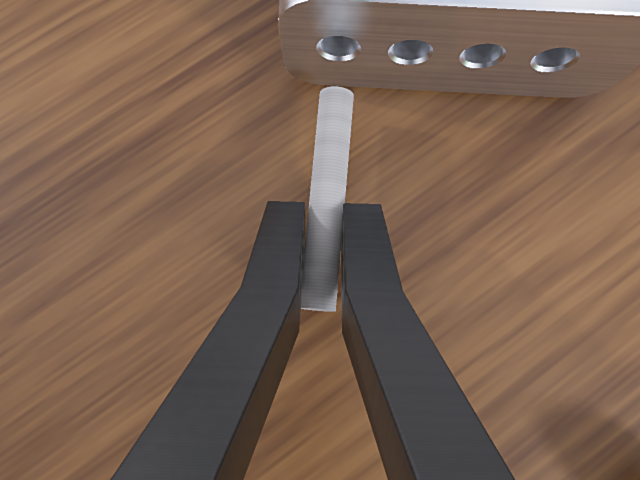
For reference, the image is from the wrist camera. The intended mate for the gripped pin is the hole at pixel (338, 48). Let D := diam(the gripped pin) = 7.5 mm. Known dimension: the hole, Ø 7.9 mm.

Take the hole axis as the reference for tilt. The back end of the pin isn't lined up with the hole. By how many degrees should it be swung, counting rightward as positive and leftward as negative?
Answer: +2°

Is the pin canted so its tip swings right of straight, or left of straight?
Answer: Right

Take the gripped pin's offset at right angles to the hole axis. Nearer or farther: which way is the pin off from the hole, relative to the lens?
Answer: Farther

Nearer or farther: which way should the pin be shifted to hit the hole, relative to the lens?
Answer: Nearer

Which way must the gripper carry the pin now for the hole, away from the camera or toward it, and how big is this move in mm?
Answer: Toward the camera, 7 mm.
